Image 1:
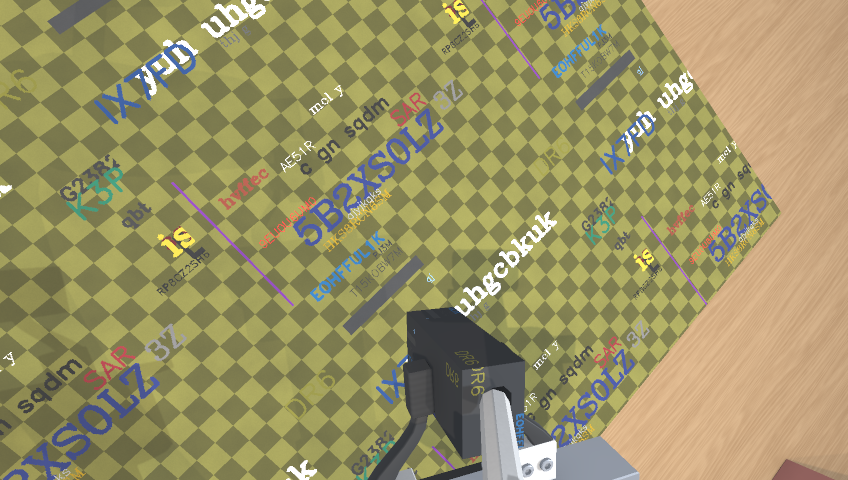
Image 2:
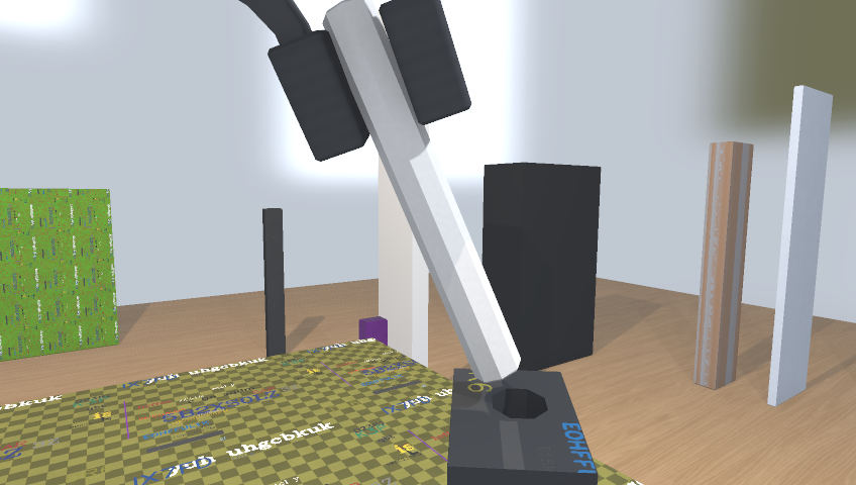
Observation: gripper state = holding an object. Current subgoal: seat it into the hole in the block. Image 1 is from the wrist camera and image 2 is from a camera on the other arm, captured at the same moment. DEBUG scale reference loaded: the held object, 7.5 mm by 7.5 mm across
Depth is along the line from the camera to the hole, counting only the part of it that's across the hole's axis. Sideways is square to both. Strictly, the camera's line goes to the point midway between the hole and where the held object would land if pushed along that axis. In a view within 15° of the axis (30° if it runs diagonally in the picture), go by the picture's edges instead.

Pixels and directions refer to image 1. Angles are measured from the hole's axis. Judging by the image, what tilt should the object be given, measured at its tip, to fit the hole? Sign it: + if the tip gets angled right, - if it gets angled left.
-15°
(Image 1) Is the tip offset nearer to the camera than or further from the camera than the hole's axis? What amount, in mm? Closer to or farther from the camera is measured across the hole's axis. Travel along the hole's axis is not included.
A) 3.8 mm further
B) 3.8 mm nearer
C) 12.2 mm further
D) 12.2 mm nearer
B
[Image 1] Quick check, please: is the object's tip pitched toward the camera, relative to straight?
No
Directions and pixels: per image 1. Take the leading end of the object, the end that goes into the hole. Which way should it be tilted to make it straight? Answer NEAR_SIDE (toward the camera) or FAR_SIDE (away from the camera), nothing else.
NEAR_SIDE
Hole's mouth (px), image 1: (497, 401)
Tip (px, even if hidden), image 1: (494, 402)
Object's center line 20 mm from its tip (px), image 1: (498, 441)
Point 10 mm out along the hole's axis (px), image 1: (514, 418)
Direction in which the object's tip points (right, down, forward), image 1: [0.10, -0.10, 0.99]
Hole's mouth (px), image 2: (519, 402)
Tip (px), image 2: (499, 370)
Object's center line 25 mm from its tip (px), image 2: (440, 231)
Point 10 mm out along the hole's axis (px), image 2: (521, 345)
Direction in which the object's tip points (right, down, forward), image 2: [0.39, 0.91, 0.14]
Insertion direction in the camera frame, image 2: [0.01, 0.97, 0.23]
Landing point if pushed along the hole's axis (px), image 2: (498, 394)
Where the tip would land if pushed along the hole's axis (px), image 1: (487, 395)
